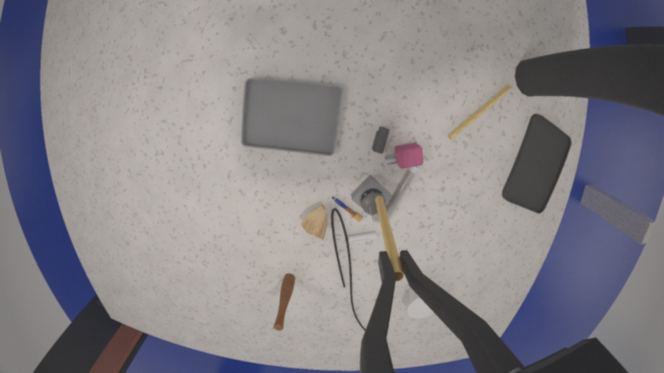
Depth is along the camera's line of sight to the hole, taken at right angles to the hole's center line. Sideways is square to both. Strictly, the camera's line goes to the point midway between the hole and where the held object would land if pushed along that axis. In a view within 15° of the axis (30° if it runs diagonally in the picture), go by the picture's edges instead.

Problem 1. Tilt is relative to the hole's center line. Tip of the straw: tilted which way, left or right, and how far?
2° to the right
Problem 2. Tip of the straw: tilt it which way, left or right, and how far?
2° to the left
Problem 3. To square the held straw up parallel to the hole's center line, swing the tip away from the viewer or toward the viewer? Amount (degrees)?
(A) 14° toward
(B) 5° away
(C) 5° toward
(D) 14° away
C
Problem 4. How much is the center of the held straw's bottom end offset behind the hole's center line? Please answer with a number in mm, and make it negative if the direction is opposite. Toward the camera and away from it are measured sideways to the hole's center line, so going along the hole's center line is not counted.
-33.7
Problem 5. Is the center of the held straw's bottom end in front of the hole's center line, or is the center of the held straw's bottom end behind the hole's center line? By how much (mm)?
In front, 33.7 mm
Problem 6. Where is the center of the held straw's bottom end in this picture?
(378, 199)
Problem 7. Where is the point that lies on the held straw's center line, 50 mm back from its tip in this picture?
(383, 216)
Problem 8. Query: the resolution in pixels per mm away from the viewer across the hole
0.7
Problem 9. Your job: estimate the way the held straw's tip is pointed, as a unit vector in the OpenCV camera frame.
[0.08, -0.28, 0.96]
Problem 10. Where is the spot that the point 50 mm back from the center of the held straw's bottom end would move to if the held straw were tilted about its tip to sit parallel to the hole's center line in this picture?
(386, 219)
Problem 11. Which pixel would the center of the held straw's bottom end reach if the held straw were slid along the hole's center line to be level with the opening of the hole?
(376, 193)
